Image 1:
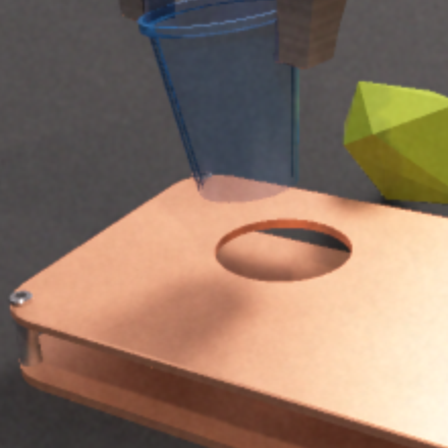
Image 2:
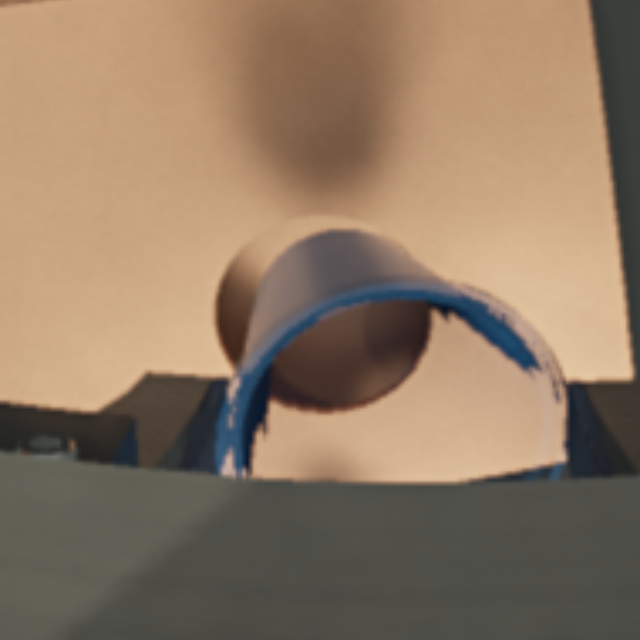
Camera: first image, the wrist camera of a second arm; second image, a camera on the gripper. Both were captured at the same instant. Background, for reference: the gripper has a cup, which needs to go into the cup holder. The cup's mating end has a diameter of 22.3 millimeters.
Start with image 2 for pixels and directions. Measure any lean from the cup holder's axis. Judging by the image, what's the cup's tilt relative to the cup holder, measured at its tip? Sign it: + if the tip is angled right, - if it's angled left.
-7°
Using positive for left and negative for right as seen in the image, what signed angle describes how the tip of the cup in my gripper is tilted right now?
7°
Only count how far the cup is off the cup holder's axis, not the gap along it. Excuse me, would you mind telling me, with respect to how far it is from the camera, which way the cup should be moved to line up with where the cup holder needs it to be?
Farther from the camera
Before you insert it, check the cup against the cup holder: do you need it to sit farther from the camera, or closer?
Farther
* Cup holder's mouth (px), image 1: [283, 248]
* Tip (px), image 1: [248, 184]
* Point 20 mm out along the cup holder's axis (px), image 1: [281, 169]
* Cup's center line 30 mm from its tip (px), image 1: [228, 49]
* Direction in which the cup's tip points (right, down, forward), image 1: [0.15, 0.90, 0.41]
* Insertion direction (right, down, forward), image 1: [0.05, 0.87, 0.48]
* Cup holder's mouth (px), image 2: [323, 318]
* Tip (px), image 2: [340, 309]
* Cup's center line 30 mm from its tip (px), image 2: [382, 407]
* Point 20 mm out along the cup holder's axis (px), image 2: [323, 373]
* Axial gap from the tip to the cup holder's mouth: 19 mm
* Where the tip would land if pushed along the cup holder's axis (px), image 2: [338, 261]
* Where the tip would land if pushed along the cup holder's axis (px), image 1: [251, 261]
